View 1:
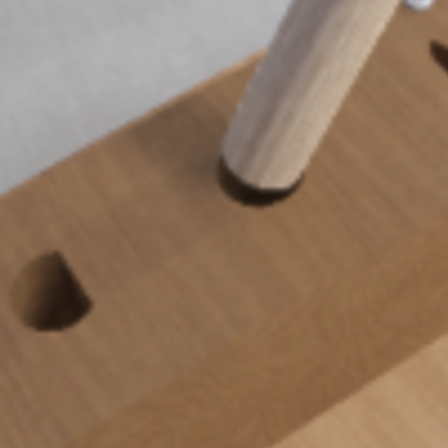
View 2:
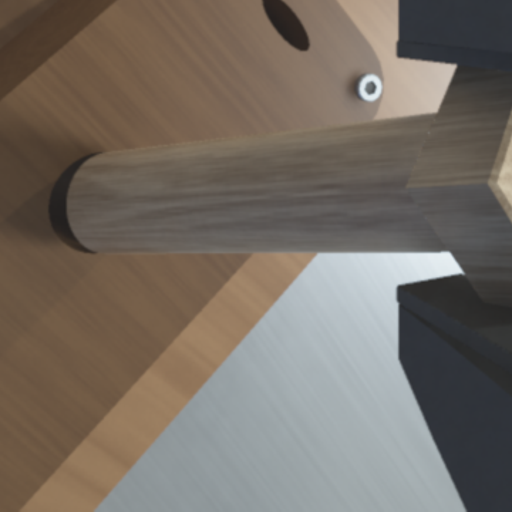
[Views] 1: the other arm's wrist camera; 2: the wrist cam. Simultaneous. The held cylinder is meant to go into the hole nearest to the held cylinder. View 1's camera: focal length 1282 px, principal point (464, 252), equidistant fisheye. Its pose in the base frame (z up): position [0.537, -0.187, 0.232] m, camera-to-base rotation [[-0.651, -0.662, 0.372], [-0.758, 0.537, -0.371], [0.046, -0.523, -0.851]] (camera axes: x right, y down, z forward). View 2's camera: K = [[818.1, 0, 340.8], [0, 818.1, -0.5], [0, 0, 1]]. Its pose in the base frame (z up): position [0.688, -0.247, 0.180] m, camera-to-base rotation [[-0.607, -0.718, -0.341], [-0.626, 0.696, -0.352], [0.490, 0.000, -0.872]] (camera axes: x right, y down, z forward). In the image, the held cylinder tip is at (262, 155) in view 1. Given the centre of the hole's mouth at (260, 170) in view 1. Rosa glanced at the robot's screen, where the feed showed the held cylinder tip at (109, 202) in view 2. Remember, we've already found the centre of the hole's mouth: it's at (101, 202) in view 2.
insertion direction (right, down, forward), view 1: [-0.05, 0.52, 0.85]
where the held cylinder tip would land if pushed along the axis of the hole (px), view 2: (104, 197)

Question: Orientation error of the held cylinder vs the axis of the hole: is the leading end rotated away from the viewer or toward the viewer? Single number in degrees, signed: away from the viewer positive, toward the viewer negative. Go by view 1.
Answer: -5

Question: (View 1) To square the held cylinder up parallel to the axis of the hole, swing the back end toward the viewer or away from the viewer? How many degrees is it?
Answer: toward, 5°
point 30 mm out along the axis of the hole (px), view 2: (162, 259)
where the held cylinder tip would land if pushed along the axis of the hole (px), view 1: (263, 167)

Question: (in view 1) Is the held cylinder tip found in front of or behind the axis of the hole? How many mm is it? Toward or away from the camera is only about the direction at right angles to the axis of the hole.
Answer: behind, 0.6 mm
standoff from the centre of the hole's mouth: 3.2 mm
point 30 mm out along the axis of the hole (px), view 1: (243, 53)
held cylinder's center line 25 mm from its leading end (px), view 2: (232, 194)
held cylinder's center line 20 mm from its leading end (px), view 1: (306, 71)
